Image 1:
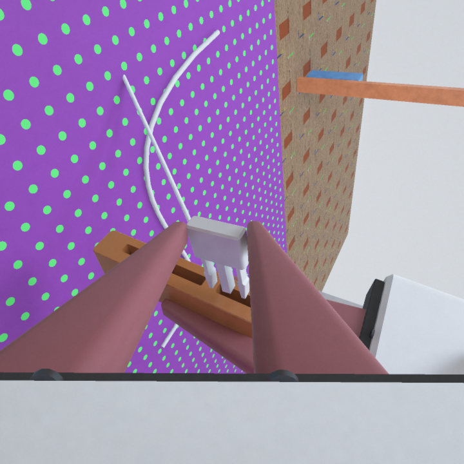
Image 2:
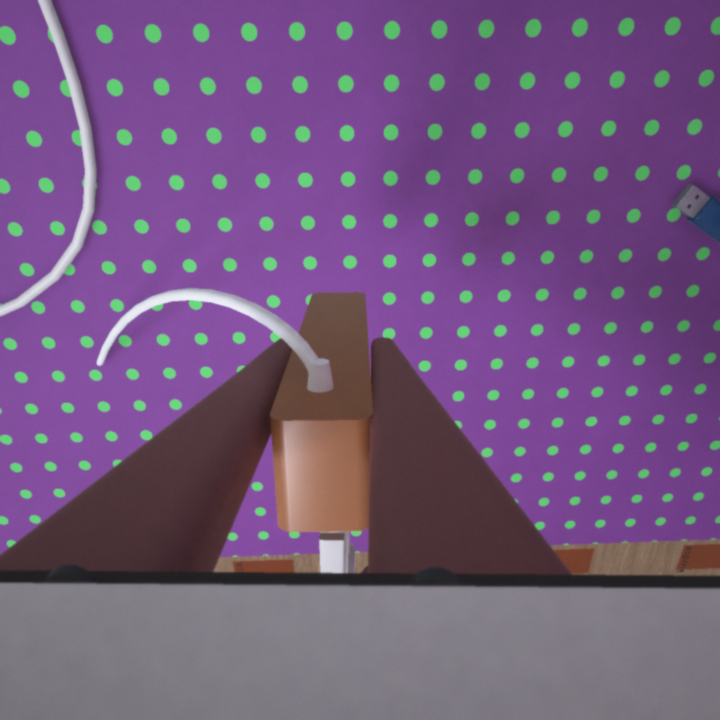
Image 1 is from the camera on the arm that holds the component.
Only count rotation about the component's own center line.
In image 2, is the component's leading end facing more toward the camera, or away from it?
toward
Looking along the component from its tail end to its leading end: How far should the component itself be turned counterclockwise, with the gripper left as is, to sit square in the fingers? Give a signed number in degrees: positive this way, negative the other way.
+25
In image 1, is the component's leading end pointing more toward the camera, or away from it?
away
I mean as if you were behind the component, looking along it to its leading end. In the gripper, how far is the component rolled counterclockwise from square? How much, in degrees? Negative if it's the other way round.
-25
